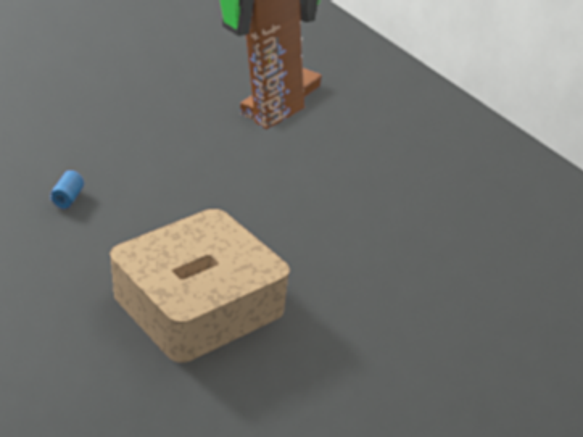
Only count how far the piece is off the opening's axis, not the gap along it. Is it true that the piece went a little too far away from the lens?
Yes

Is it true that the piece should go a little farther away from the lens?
No

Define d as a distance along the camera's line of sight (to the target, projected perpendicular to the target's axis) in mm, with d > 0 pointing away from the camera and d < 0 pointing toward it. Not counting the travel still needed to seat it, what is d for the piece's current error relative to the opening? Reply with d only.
25.2

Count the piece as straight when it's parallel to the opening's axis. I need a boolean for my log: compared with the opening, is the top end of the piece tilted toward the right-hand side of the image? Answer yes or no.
no

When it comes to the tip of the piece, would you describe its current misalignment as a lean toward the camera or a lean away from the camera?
Away

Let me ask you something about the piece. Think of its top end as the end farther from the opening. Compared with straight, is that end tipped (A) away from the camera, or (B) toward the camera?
B

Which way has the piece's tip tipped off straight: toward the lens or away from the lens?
Away from the lens, by 6°.

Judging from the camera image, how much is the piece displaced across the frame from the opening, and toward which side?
31.1 mm toward the right
